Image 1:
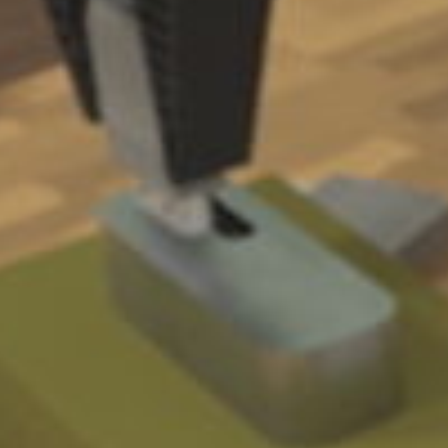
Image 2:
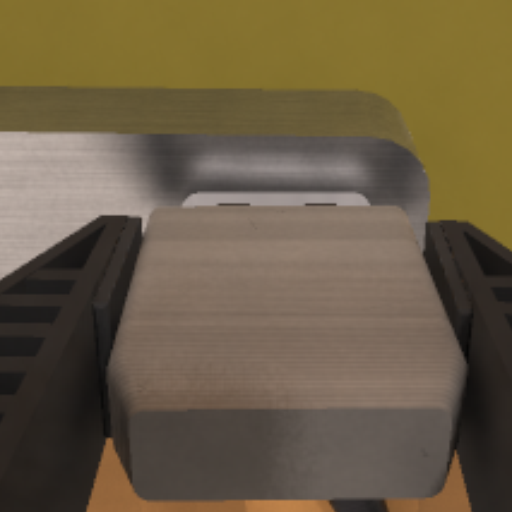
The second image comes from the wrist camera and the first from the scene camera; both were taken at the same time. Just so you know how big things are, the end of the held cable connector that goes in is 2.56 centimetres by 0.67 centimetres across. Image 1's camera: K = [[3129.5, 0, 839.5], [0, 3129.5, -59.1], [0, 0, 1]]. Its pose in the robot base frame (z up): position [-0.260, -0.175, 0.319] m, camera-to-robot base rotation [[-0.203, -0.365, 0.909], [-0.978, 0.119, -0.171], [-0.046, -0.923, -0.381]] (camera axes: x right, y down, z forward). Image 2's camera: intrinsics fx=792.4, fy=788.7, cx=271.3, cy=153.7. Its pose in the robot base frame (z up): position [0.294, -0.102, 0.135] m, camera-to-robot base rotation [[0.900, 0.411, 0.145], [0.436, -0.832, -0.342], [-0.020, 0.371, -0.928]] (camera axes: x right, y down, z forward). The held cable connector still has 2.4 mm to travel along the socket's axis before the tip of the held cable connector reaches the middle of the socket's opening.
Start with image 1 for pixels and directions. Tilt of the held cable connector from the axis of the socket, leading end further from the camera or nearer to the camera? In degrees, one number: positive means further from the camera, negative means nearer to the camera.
-2
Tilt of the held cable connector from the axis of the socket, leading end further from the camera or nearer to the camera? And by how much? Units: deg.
2° nearer
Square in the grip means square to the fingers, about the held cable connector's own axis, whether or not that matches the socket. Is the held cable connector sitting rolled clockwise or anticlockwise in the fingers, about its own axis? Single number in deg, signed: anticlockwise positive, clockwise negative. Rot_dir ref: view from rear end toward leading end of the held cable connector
0
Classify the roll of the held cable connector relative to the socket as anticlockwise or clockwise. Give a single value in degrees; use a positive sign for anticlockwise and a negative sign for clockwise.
0
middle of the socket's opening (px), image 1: [217, 215]
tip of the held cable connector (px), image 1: [173, 213]
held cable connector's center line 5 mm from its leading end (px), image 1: [170, 190]
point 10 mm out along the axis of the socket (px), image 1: [211, 170]
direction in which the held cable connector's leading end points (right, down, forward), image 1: [0.07, 0.93, 0.35]
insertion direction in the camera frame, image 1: [0.05, 0.92, 0.38]
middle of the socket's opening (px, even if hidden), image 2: [260, 257]
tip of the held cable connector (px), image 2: [276, 214]
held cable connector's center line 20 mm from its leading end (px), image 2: [280, 292]
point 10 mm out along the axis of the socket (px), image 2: [258, 295]
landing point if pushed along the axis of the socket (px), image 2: [276, 206]
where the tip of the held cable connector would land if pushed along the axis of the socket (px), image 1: [175, 224]
